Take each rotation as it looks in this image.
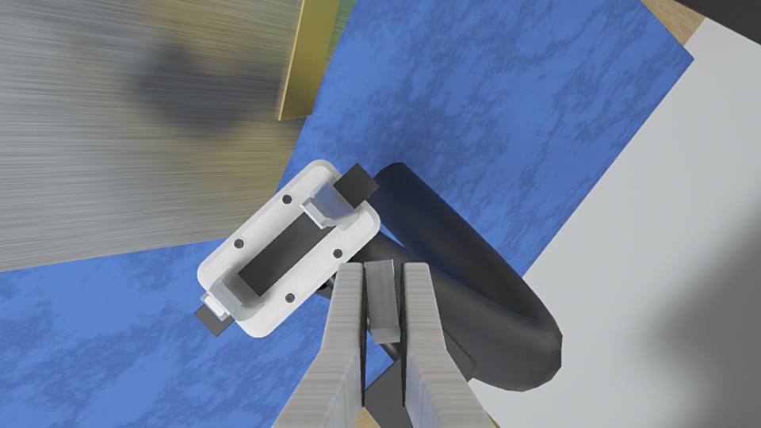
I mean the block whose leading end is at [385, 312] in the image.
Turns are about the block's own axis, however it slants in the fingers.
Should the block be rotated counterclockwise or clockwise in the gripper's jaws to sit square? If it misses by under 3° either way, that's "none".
clockwise
